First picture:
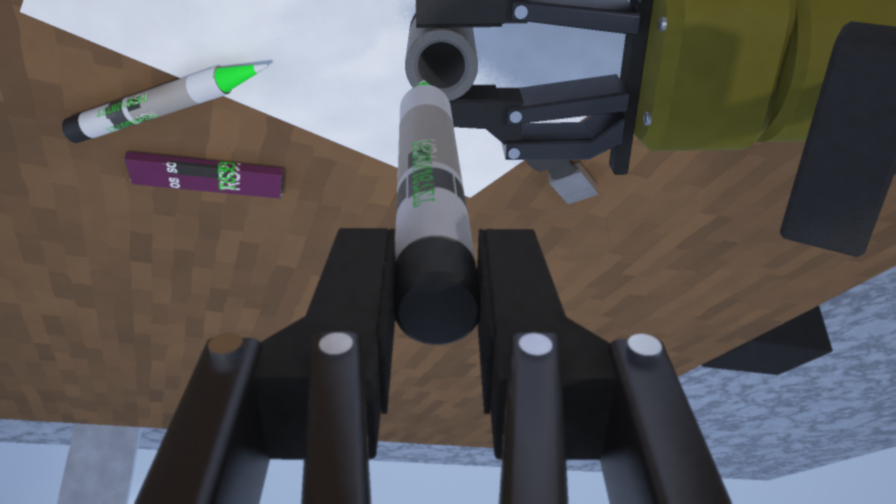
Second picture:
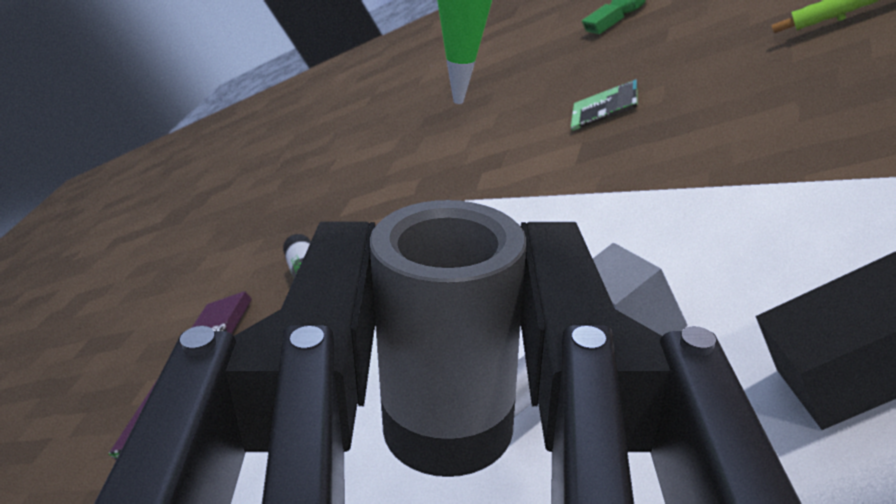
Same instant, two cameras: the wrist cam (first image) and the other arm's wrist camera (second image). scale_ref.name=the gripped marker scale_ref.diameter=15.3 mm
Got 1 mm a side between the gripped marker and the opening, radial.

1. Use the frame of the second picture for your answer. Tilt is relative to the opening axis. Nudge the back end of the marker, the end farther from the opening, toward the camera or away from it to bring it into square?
Away from it
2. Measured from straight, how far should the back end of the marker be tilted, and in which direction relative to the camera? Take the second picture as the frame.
2°, away from the camera
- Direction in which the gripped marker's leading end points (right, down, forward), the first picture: [-0.05, -0.50, 0.87]
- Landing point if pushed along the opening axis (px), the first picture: (424, 62)
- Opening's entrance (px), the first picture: (441, 66)
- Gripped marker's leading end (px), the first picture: (423, 82)
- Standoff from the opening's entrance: 21.5 mm
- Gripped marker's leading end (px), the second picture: (458, 101)
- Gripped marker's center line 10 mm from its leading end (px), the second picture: (462, 40)
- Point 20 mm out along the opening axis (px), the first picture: (441, 85)
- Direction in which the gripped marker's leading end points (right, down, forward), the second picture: [-0.05, 0.82, 0.56]
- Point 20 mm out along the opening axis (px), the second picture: (448, 125)
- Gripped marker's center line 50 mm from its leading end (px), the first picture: (426, 135)
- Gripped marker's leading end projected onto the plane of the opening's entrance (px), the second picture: (457, 218)
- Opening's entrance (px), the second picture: (448, 235)
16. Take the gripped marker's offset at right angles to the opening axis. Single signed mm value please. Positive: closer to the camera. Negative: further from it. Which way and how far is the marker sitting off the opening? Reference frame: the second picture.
-6.2
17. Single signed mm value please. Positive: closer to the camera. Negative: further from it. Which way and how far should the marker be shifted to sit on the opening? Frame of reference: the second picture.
6.2
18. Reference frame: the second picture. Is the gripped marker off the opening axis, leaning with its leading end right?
No
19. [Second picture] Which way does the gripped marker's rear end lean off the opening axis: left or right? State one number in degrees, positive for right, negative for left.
3
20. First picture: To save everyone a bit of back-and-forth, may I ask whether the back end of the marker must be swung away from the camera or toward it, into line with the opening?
Away
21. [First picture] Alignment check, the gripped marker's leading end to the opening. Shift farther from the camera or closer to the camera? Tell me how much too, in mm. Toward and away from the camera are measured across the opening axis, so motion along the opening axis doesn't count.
Farther, 1.4 mm
